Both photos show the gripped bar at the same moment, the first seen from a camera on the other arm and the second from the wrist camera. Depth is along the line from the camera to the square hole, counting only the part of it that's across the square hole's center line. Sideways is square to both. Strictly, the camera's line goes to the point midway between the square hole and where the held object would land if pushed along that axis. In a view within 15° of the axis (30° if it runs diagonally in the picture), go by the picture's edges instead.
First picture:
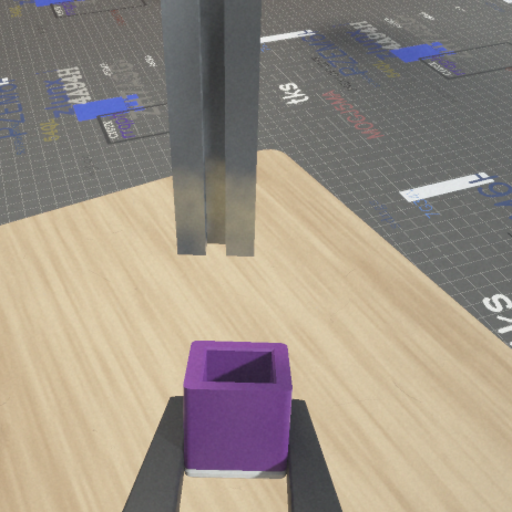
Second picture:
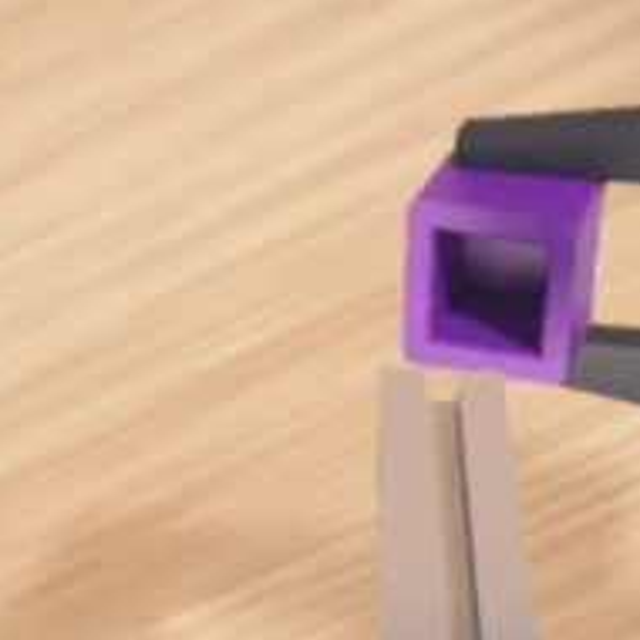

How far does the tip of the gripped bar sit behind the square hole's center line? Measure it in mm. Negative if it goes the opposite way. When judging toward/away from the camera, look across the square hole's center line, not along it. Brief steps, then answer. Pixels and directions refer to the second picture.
The second picture: tip at (438, 424), square hole at (487, 294)
The first picture: tip at (217, 235), square hole at (238, 364)
Let g be the gap along the axis, d the offset away from the second picture's camera, and s the offset to the right in the second picture
s ≈ 2.9 mm
In the second picture it looks 16.6 mm out along the axis: 0.42 g + 0.91 d - 0.01 s = 16.6
In the first picture it looks 26.4 mm out along the axis: 0.88 g + 0.2 d - 0.43 s = 26.4
Solving: g = 30.5 mm, d = 4.2 mm
Final answer: +4.2

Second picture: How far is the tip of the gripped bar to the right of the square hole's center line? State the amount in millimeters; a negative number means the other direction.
+2.9

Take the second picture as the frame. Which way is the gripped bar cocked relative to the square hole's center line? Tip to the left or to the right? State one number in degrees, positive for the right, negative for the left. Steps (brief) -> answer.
Tip at (438, 424)
30 mm back along its center line: (446, 547)
If it were straight, that would be at (373, 537)
The difference has a component of 67.9 px to the right
At about 9.02 px/mm, that's 67.9 / 9.02 = 7.5 mm
Its rear end leans asin(7.5 / 30) = 14° that way, so its tip points to the left
Final answer: -14
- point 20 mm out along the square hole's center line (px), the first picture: (241, 282)
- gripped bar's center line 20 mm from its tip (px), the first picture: (216, 142)
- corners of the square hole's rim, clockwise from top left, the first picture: (206, 347), (271, 349), (274, 382), (202, 380)
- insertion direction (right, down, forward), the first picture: [-0.04, 0.90, 0.43]
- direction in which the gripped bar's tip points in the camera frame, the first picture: [-0.03, 0.75, 0.66]
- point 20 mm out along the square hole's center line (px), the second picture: (453, 352)
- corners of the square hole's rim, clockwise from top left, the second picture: (434, 230), (547, 247), (539, 356), (429, 339)
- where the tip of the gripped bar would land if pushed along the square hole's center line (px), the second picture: (491, 331)
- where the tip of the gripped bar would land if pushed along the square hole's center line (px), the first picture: (216, 365)

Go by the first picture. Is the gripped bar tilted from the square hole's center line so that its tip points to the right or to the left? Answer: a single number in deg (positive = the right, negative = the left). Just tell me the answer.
+1

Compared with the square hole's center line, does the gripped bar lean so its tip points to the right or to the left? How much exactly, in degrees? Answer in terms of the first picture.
1° right
